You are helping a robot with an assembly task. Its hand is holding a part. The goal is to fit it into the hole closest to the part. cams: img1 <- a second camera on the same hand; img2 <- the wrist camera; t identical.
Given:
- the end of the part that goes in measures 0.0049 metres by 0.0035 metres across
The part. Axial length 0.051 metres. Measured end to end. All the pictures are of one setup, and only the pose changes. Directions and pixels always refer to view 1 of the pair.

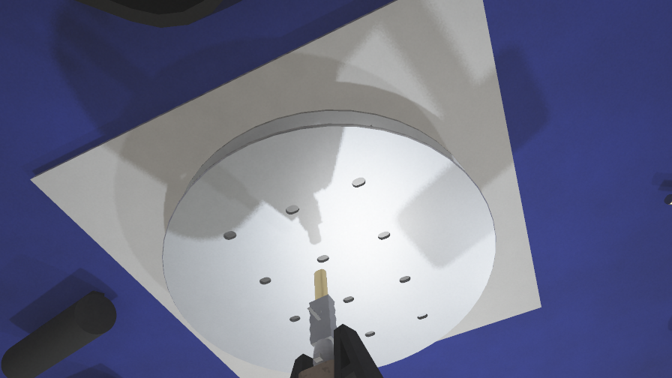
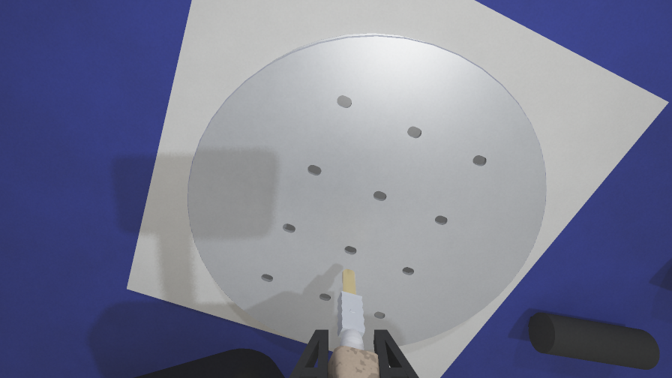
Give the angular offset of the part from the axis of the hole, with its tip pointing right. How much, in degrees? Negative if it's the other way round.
-1
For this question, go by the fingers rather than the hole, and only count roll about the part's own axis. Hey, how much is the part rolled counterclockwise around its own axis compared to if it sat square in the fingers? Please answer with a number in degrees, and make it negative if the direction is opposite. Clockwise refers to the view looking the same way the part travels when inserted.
-18
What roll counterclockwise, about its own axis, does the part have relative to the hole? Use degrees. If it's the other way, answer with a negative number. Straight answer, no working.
5
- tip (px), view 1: (320, 272)
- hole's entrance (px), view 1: (323, 258)
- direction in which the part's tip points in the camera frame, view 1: [-0.08, -0.52, 0.85]

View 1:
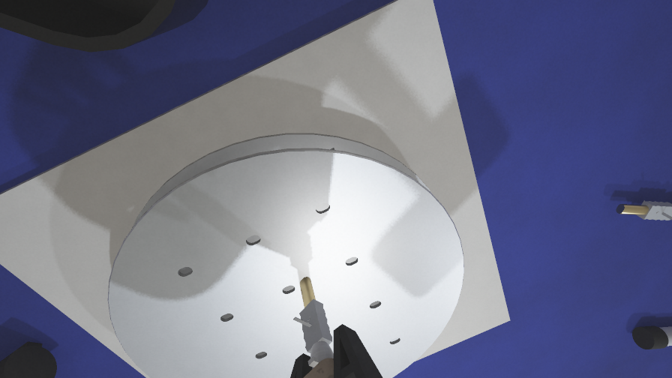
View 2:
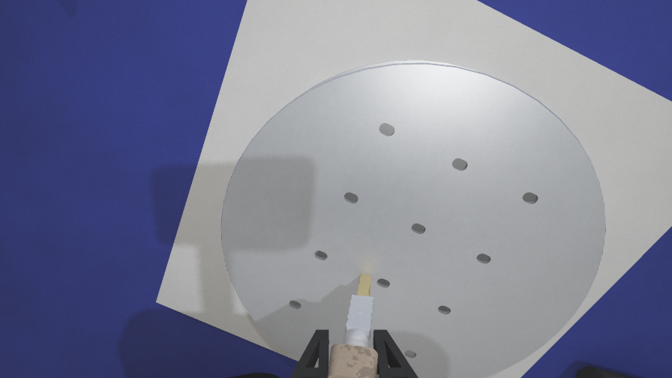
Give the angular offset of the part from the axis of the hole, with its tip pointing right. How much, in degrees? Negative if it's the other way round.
-3
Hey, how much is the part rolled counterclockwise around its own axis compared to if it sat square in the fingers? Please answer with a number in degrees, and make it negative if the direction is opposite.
0
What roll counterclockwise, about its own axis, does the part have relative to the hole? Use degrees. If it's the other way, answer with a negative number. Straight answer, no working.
24
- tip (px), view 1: (305, 281)
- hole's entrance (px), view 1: (288, 289)
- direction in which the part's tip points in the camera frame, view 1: [-0.23, -0.45, 0.87]

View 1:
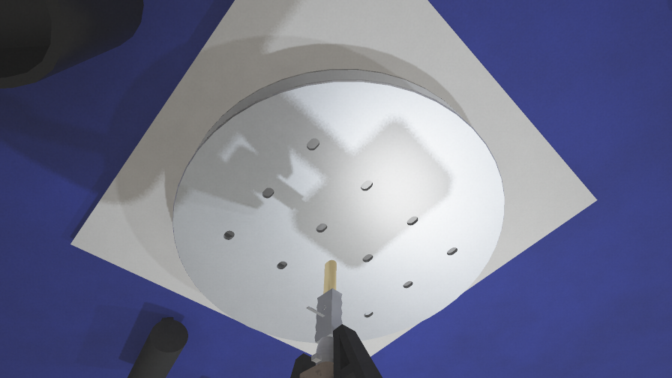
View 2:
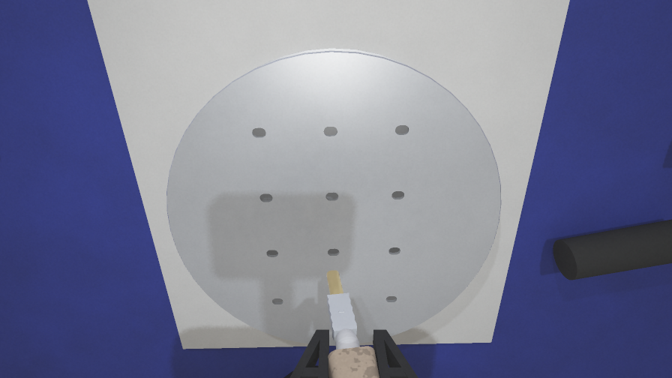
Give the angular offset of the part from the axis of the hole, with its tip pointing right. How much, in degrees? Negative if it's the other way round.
5
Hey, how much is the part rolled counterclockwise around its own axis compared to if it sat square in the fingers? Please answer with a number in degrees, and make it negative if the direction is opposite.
0
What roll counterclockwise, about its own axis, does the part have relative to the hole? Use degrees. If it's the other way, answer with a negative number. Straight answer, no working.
-1
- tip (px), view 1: (330, 263)
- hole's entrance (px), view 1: (321, 228)
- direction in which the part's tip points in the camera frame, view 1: [0.01, -0.61, 0.79]

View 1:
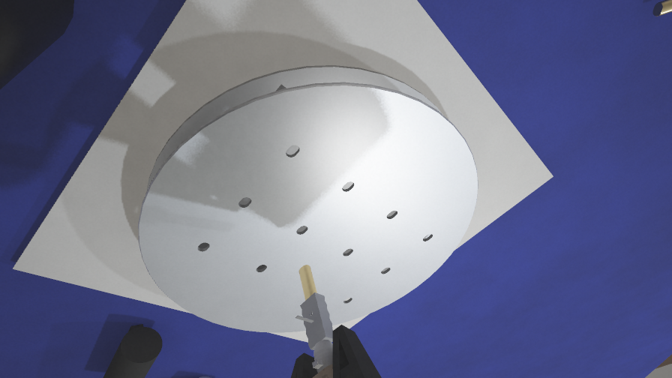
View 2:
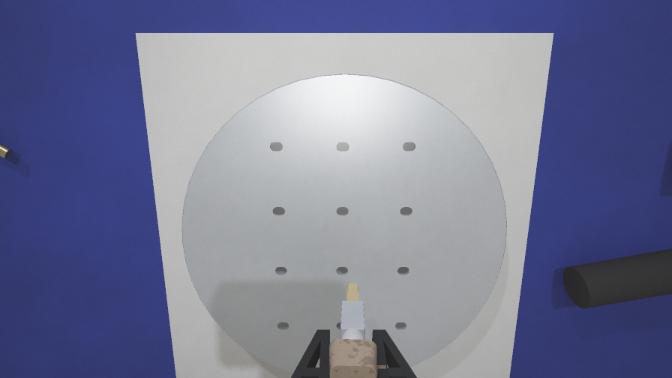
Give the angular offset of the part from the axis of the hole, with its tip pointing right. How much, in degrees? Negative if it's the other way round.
-2
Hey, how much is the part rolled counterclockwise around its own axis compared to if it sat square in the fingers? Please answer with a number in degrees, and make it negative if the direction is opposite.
0
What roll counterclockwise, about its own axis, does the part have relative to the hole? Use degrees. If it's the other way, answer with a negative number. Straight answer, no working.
0
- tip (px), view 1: (304, 268)
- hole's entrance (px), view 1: (302, 230)
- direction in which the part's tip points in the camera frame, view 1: [-0.25, -0.60, 0.76]

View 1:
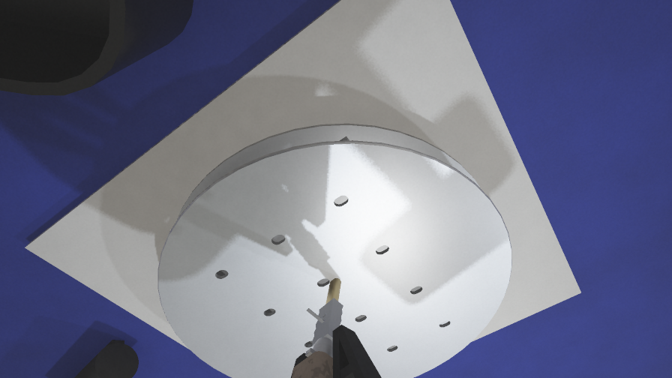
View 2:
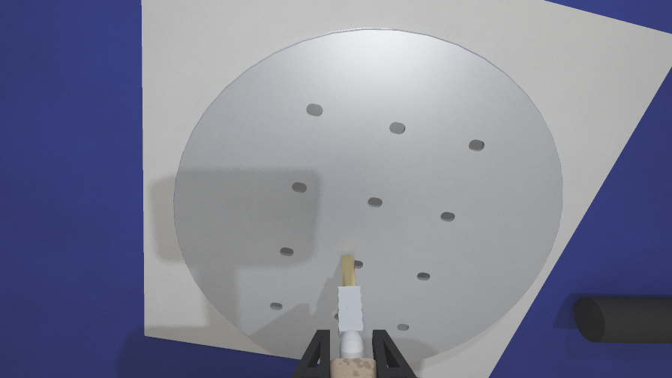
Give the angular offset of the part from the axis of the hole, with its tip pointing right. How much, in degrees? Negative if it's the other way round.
10
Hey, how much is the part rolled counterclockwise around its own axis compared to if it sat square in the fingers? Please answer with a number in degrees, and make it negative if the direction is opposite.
0
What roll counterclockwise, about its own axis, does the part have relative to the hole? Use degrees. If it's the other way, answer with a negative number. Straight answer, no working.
12
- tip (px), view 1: (335, 282)
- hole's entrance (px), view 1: (323, 282)
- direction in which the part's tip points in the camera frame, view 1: [0.11, -0.38, 0.92]

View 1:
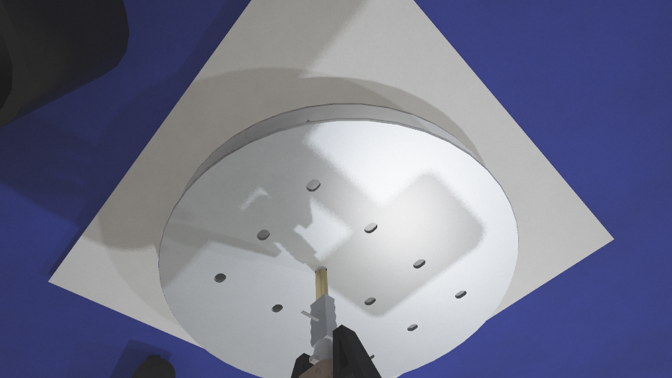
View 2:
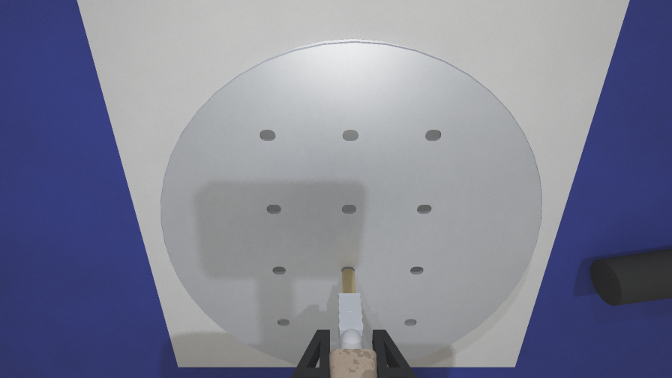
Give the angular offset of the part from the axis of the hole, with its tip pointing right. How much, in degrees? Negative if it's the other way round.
0
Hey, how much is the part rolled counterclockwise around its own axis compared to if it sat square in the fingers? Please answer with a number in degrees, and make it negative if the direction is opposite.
0
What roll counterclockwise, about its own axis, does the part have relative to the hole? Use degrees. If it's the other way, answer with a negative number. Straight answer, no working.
0
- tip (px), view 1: (321, 272)
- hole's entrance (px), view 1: (320, 270)
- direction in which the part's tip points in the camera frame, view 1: [-0.07, -0.52, 0.85]
